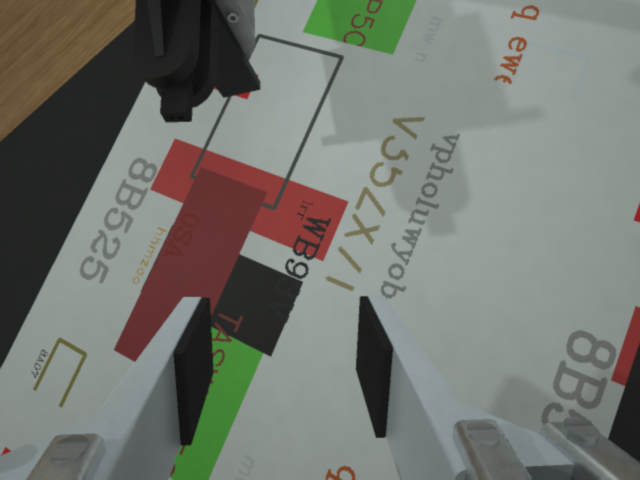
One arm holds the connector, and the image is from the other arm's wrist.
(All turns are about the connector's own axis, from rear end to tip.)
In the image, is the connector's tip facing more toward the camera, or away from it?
toward
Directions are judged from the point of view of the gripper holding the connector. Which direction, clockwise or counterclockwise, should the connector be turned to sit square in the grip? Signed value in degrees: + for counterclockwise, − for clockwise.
-15
